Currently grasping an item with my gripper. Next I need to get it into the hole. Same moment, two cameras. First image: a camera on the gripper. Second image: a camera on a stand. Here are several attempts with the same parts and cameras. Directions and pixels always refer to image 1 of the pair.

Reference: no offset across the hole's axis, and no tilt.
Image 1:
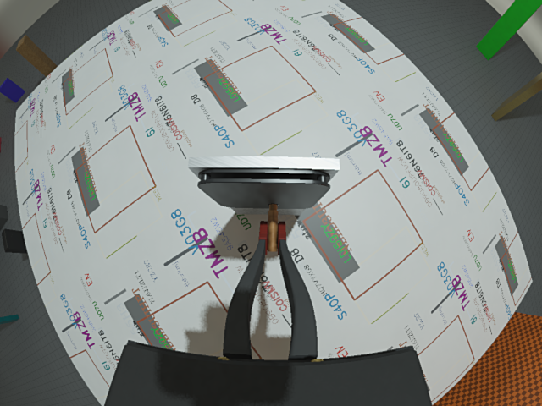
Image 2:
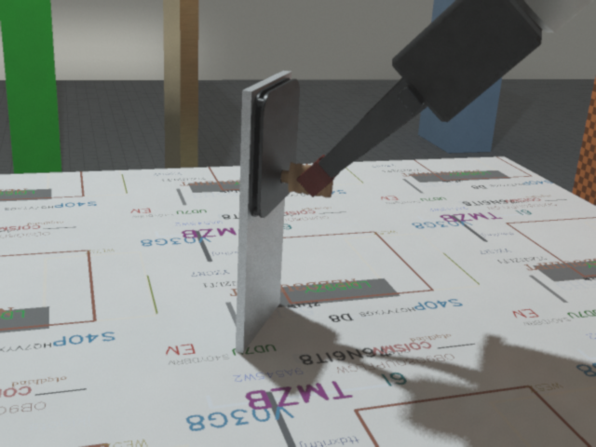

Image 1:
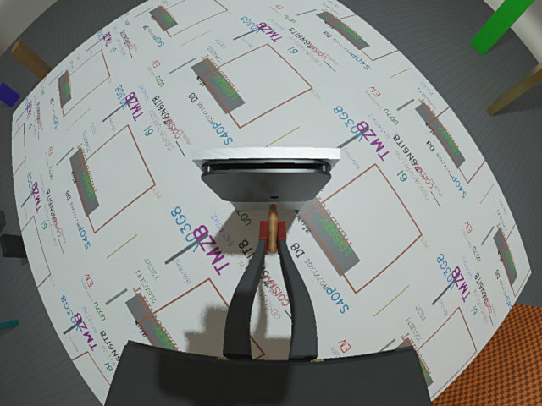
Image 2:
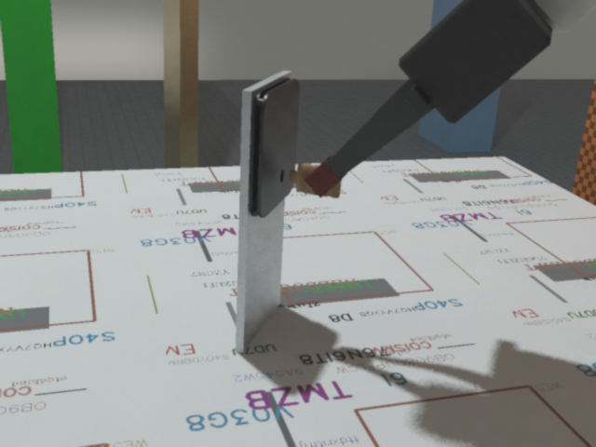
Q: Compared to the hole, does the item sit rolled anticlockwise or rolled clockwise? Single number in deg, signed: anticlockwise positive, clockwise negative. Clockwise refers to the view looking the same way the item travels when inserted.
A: 0.4

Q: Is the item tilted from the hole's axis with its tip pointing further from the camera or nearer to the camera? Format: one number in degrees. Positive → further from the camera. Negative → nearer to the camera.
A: 0.1

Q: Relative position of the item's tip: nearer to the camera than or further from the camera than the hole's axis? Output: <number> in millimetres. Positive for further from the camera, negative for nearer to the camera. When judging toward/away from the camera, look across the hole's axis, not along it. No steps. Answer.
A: -1.1

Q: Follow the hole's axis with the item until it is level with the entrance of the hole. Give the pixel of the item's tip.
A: (273, 197)

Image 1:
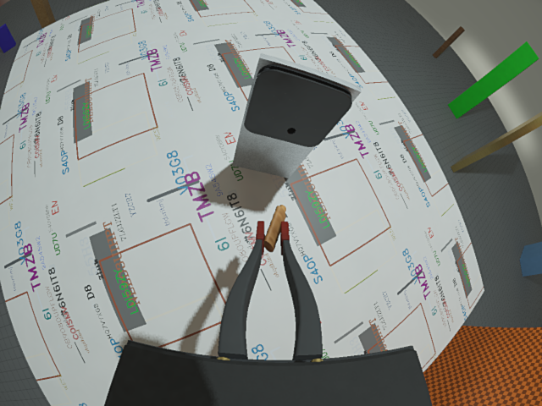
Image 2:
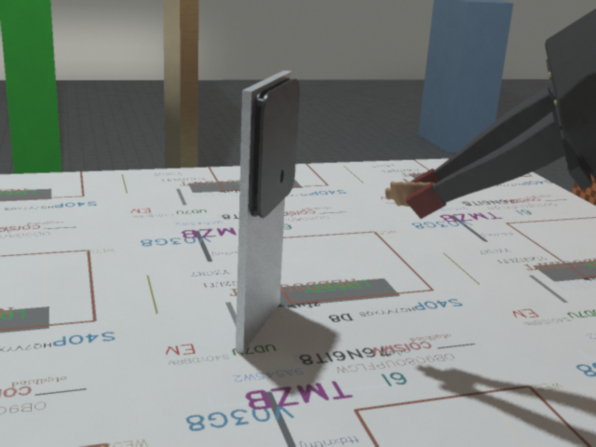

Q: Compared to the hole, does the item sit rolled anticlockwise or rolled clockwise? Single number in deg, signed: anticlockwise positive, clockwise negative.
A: 27.5

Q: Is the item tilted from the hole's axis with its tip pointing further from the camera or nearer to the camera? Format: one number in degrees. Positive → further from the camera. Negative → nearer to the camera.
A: 13.8

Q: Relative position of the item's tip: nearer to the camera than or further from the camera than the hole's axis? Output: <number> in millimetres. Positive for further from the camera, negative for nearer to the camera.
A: 1.6

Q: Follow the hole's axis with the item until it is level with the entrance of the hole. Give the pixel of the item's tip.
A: (292, 132)
